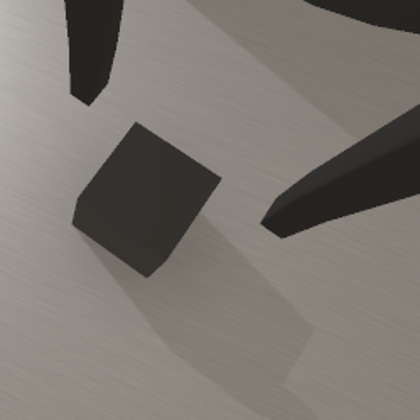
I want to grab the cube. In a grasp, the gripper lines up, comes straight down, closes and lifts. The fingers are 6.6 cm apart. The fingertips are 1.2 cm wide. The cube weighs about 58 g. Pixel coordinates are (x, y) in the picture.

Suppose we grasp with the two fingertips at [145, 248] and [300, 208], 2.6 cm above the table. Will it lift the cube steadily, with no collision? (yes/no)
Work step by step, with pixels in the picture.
Way in: a finger hits the cube at [156, 254].
Answer: no
